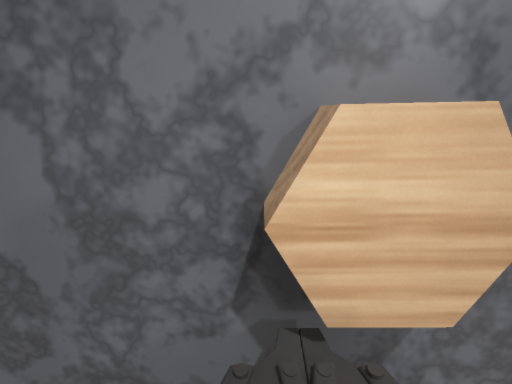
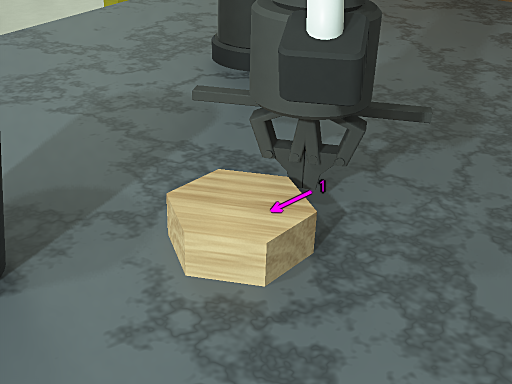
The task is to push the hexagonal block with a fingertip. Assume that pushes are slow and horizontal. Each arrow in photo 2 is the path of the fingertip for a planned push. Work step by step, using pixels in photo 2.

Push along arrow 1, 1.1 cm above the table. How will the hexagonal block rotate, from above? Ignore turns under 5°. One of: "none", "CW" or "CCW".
Center of mass: [239, 223]
Path: [310, 192] to [272, 210]
The line of the push goes through the center of mass.
That leaves almost no lever to turn it.
Answer: none
